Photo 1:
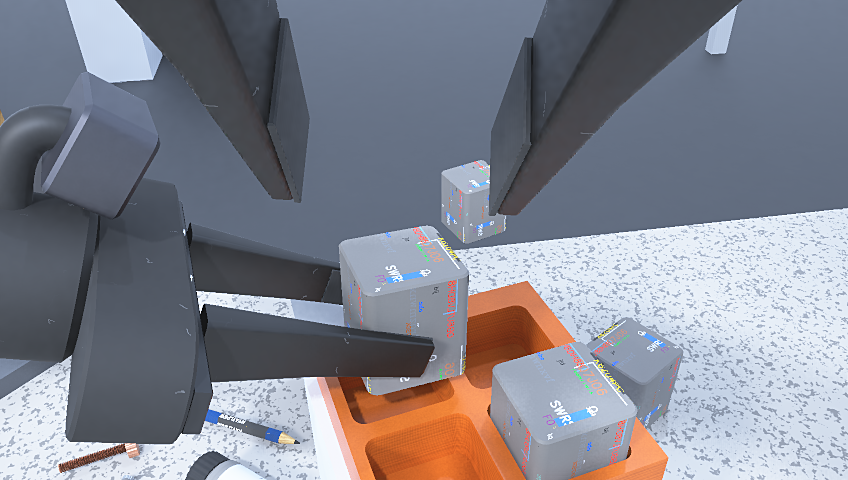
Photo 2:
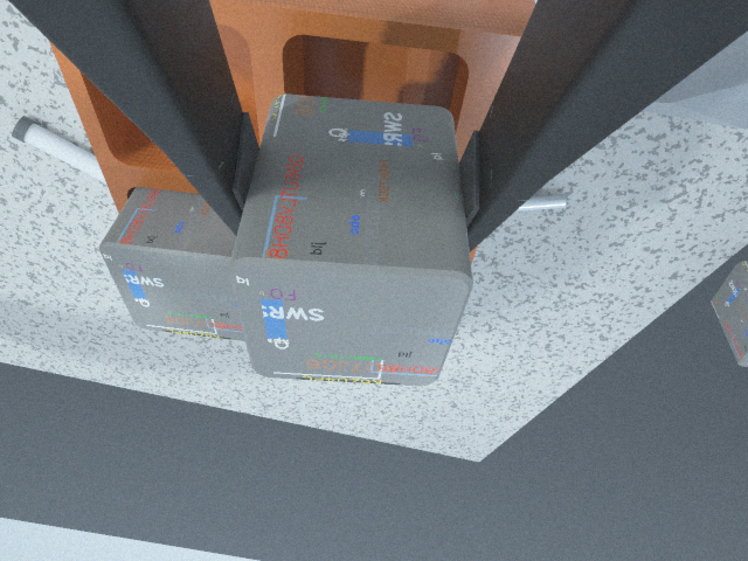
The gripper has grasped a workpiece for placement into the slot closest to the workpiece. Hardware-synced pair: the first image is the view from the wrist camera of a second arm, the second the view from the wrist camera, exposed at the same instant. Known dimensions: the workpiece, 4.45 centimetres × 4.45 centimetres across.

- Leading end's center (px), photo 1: (403,354)
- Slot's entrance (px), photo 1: (391,374)
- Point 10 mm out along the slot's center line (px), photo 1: (390,359)
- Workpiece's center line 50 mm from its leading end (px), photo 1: (402,261)
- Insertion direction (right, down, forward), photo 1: [0.02, 0.81, 0.58]
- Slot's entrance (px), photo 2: (370,128)
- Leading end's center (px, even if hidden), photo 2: (359,171)
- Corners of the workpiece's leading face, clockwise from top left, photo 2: (273,94), (452,108), (424,230), (285,221)
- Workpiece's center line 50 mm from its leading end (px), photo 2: (348,326)
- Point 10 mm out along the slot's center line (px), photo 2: (366,149)
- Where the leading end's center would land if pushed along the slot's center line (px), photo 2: (363,145)
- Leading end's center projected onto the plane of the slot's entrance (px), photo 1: (404,373)
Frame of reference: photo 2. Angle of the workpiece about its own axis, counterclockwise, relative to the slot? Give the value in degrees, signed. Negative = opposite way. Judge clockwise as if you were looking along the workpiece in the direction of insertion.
0
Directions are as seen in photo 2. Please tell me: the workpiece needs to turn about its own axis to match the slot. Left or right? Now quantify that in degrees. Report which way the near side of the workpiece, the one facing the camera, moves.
0°
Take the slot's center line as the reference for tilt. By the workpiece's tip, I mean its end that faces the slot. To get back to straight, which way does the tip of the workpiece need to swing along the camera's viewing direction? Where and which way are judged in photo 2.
Away from the camera
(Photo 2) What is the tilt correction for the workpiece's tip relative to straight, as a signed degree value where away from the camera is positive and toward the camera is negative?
+2°
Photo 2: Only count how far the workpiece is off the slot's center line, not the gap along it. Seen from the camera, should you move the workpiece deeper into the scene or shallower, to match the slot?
Shallower
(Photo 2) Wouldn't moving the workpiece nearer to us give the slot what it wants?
Yes
